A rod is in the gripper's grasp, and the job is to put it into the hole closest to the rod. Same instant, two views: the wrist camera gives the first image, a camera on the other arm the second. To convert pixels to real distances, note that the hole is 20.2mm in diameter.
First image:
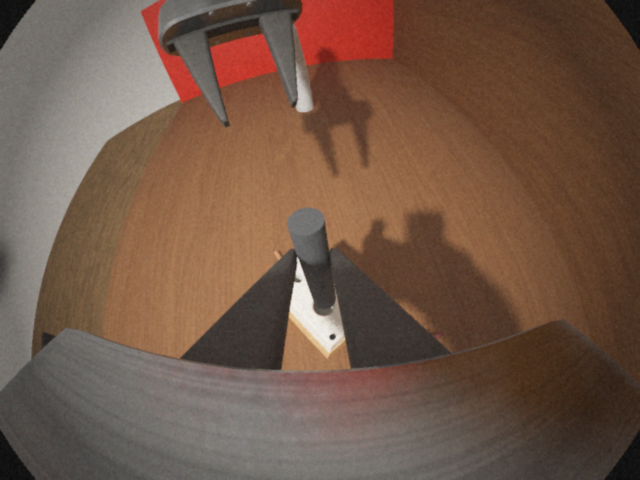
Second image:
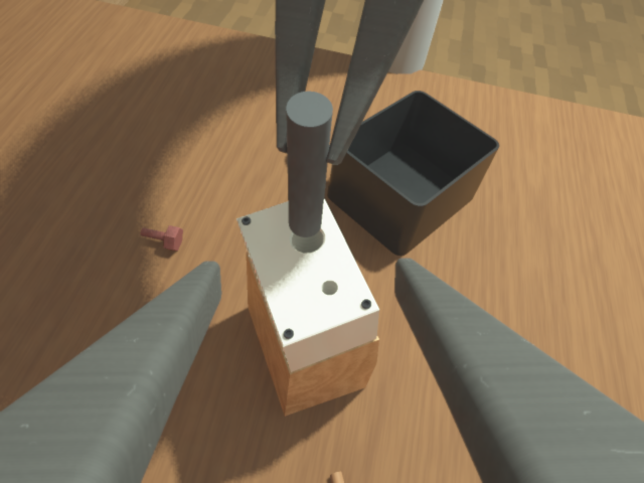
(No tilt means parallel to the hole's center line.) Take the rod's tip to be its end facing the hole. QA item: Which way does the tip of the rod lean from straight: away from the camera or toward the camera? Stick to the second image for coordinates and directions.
The tip leans 6° away from the camera.

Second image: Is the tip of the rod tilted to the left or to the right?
The tip is tilted to the left.

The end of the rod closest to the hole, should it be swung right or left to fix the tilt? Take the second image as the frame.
It should be swung right.

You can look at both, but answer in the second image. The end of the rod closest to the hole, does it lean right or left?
It leans left.
